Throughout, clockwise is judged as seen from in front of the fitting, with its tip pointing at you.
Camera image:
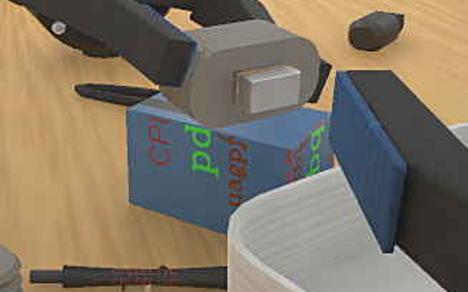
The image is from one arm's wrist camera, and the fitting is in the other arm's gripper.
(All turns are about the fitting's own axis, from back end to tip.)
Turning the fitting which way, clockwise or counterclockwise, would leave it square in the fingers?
Clockwise
